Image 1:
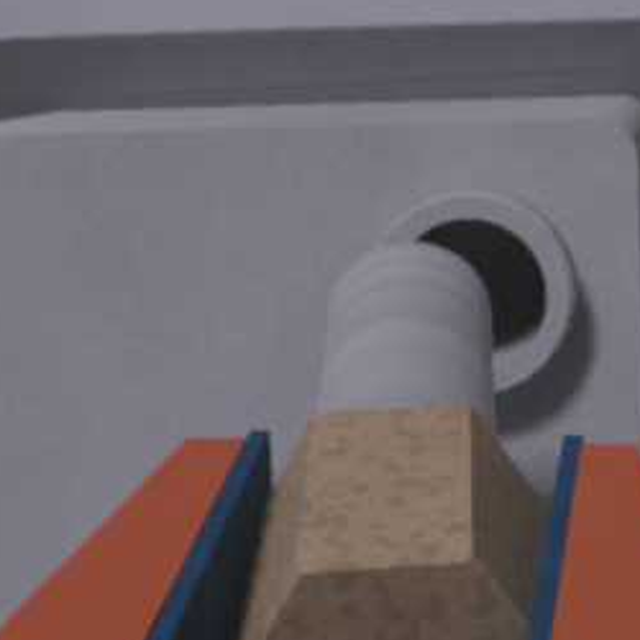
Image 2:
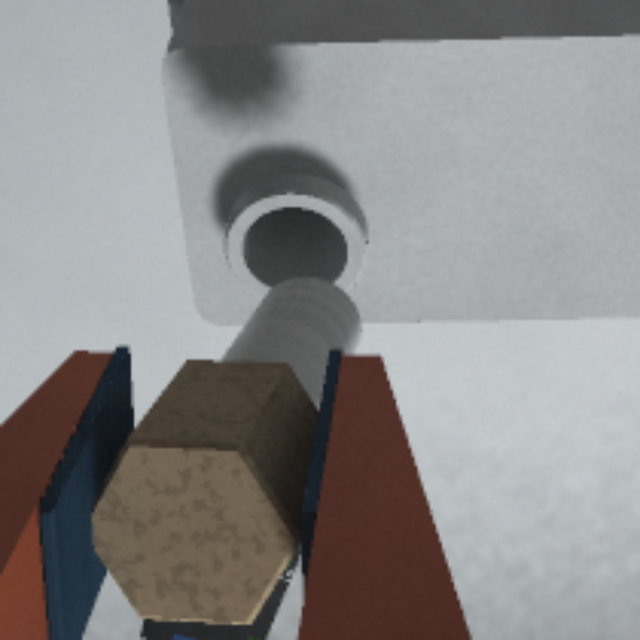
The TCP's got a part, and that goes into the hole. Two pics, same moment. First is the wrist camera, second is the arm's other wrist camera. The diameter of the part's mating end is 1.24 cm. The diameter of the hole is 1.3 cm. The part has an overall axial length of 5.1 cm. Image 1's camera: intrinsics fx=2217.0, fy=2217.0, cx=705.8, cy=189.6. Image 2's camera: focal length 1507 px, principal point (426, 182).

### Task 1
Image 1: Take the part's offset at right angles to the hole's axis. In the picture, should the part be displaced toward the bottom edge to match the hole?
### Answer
Yes

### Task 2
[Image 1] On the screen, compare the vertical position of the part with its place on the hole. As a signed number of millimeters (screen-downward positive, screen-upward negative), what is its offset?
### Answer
-0.8 mm

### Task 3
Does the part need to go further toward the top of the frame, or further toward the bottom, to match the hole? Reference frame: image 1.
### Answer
Further toward the bottom

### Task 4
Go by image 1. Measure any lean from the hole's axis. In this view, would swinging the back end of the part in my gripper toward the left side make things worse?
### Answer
No

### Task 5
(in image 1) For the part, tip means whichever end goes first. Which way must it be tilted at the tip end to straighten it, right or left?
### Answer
right

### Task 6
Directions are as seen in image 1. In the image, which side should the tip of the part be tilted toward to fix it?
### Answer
Right

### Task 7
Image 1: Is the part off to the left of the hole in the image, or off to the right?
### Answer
It's off to the left.

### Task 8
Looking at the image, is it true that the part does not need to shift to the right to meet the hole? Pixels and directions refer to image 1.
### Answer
No

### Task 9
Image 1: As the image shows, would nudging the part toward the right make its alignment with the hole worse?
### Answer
No

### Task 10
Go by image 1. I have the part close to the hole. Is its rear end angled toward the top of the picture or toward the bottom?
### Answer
Bottom

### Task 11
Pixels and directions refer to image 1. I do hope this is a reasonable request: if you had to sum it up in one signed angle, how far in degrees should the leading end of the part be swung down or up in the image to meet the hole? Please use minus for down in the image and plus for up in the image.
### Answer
-17°
